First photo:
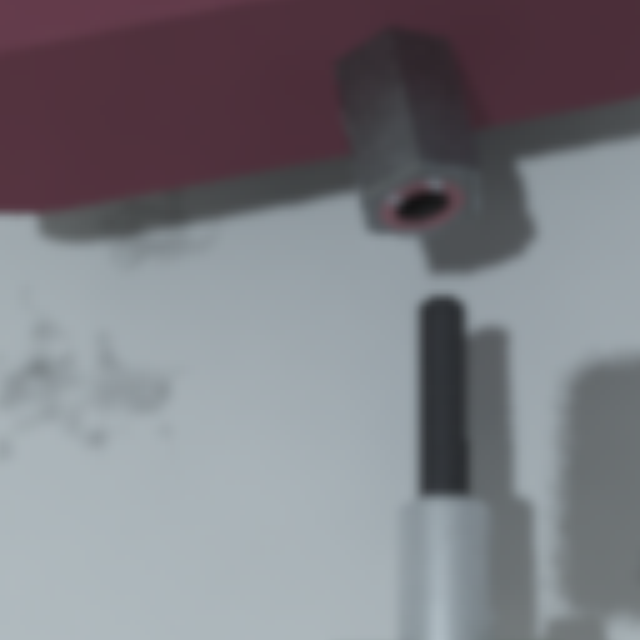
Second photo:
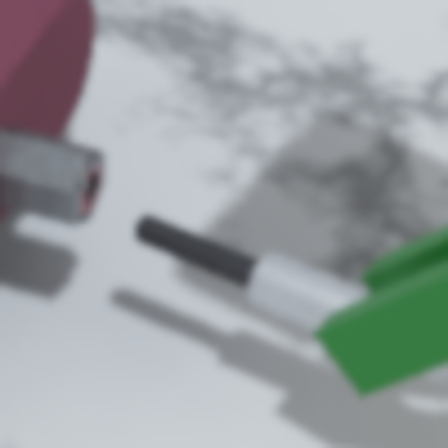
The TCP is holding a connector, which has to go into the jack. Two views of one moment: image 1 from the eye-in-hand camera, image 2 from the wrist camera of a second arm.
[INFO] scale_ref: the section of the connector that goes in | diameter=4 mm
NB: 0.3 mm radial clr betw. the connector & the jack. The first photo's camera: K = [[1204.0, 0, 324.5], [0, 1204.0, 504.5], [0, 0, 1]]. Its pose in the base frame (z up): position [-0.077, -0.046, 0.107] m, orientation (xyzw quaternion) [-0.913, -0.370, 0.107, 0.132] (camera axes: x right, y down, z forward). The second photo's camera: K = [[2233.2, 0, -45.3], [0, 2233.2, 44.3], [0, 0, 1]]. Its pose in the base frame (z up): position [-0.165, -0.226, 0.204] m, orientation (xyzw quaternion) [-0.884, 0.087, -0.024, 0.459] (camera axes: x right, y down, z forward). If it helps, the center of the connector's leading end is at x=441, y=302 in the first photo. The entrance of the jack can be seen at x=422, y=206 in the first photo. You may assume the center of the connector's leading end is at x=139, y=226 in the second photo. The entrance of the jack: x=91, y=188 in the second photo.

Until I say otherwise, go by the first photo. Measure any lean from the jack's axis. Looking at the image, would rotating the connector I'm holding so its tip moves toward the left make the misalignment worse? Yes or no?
No

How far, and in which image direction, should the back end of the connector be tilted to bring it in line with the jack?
10° to the right

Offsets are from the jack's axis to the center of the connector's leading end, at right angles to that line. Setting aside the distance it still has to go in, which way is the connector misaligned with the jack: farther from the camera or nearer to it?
Farther

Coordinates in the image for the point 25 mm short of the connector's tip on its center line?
x=445, y=599

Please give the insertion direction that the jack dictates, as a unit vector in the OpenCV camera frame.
[-0.16, -0.93, 0.33]

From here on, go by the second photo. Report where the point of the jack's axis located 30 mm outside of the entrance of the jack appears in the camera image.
x=316, y=248

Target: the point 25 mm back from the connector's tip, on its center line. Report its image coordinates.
x=312, y=300

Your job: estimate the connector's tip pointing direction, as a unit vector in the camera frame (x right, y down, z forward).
[-0.81, -0.32, 0.49]

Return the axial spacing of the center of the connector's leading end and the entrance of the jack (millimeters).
7 mm

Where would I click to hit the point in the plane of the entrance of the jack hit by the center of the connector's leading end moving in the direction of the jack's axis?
x=92, y=213

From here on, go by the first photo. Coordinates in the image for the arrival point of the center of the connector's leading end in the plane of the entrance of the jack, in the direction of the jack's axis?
x=426, y=233

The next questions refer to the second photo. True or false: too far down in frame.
True

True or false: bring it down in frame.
False
